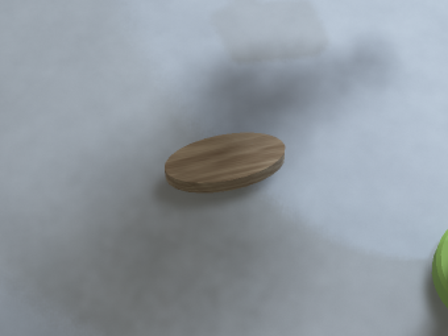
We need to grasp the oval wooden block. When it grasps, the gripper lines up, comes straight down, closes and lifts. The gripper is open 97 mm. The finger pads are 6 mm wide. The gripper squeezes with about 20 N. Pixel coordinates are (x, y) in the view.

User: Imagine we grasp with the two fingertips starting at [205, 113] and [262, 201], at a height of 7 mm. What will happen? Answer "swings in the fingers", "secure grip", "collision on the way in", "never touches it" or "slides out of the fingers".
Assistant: secure grip
